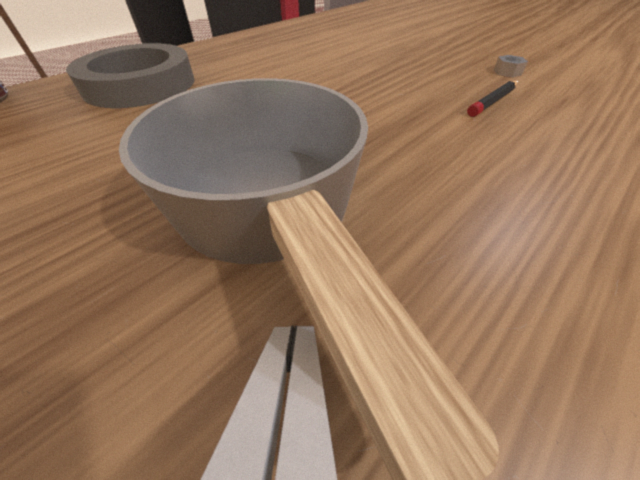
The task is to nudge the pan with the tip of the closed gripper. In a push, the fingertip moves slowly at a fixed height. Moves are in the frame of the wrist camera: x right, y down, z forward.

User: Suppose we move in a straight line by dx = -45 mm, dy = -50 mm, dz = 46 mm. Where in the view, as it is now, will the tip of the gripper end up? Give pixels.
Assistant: (220, 215)

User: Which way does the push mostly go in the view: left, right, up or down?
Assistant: up

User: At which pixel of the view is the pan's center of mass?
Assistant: (262, 179)

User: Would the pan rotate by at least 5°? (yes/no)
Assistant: yes

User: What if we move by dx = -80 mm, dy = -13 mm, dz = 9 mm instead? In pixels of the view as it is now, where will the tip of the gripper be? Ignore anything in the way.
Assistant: (109, 294)
